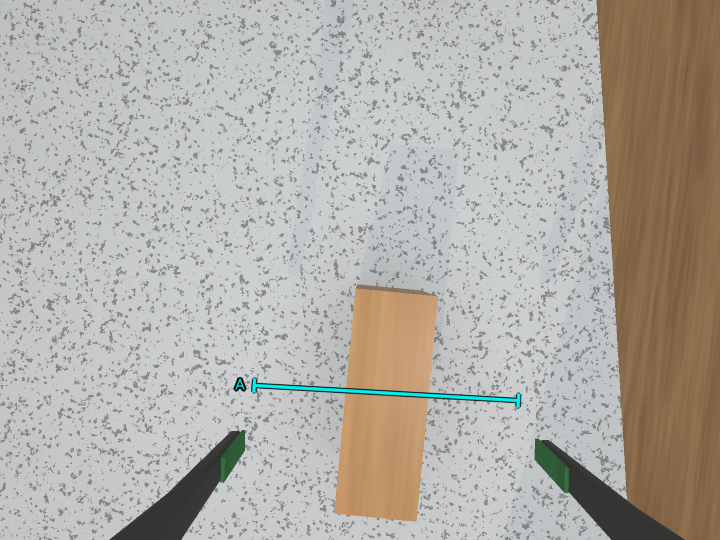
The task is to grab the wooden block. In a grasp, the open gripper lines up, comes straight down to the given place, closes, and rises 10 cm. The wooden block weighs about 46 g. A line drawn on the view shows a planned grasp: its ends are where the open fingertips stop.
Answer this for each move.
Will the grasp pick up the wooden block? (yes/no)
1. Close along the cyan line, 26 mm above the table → yes
